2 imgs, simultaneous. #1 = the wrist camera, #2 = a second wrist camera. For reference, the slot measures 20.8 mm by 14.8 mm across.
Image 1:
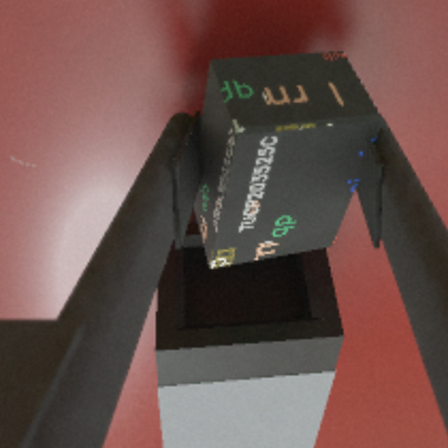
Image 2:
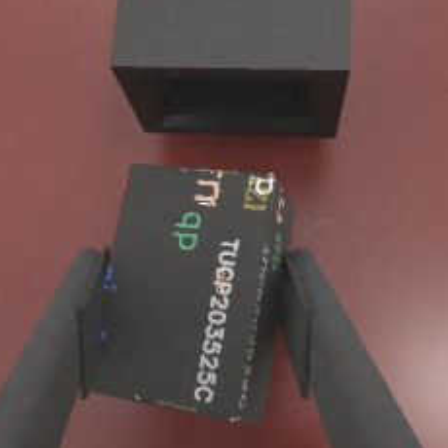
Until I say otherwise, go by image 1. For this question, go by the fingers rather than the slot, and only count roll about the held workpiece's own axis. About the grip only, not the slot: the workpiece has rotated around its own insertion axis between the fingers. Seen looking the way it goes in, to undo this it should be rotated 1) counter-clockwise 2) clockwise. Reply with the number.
2
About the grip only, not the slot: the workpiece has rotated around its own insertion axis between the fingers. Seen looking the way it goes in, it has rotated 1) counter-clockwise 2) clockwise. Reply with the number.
1
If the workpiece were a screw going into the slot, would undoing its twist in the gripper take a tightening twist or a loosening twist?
It would take a tightening twist of 18 degrees.
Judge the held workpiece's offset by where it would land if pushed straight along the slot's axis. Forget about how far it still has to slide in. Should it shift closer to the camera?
Yes
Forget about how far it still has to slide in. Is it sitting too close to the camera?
No
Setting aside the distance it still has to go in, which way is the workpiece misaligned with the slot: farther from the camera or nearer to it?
Farther
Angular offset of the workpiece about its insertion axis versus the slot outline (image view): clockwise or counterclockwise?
counterclockwise
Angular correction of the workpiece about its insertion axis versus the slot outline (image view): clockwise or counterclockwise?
clockwise
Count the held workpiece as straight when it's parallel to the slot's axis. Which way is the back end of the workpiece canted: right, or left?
It's canted right.
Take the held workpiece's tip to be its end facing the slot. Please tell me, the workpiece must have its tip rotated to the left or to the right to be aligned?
To the right.
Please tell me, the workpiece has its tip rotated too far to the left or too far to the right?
Too far to the left.
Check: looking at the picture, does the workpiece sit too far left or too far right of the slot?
Too far right
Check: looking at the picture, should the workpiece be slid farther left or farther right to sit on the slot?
Farther left
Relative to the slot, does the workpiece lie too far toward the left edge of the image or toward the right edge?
It lies too far toward the right edge.
